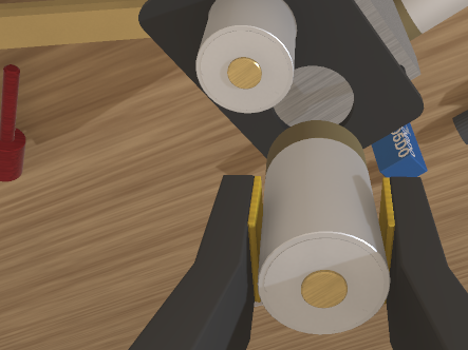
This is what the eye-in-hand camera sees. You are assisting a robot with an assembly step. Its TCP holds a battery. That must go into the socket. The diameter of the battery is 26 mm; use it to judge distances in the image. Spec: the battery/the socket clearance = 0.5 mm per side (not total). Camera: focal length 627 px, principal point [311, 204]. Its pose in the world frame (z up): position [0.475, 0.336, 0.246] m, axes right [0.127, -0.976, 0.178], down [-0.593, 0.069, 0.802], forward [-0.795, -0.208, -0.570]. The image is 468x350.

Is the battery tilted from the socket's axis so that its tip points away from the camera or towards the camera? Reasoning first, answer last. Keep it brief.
If it were straight, the battery would be seen about 36° from end-on
It's seen about 29° from end-on
Its back end leans 36 - 29 = 7° towards the camera, so its tip points away from the camera
So: away
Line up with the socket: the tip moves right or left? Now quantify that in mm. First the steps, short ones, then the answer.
Tip at [316, 164], socket at [312, 103]
Gap along the axis ≈ 42.5 mm
Pushed straight in, it lands at [315, 84]
Its miss has a component of 2.7 px right
Scale that way ≈ 3.14 px/mm
Offset = 2.7 / 3.14 = 0.9 mm
So: 0.9 mm left
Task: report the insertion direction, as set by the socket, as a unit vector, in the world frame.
[-0.22, -0.20, -0.95]
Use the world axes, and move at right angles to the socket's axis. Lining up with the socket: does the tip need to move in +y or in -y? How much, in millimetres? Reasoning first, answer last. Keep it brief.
Move right ≈ -0.9 mm, along [0.13, -0.97, 0.18]
Move away from the camera ≈ 7.0 mm, along [-0.97, -0.09, 0.25]
y: -0.9 × -0.97 + 7.0 × -0.09 = 0.2 mm
So: 0.2 mm +y
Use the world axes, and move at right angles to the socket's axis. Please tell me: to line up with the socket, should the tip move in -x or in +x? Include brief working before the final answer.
Move right ≈ -0.9 mm, along [0.13, -0.97, 0.18]
Move away from the camera ≈ 7.0 mm, along [-0.97, -0.09, 0.25]
x: -0.9 × 0.13 + 7.0 × -0.97 = -6.9 mm
So: -x
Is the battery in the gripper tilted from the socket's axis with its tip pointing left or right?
left
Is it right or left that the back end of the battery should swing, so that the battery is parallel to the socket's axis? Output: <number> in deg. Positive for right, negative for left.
-2
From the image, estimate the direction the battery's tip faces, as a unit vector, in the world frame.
[-0.36, -0.19, -0.91]
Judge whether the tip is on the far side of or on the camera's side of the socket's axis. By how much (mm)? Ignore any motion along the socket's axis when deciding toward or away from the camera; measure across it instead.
7.0 mm to the camera's side
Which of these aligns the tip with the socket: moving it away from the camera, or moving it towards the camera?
away
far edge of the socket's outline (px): [312, 138]
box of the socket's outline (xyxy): [270, 65, 354, 138]
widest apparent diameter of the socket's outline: 84 px
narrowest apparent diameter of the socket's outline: 72 px
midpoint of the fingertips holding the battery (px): [321, 217]
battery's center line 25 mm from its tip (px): [319, 216]
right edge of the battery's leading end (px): [365, 163]
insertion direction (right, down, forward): [0.00, -0.64, 0.76]
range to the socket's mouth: 20.4 cm
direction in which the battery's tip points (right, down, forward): [-0.03, -0.53, 0.85]
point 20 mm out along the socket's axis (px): [312, 138]
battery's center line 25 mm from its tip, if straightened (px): [316, 228]
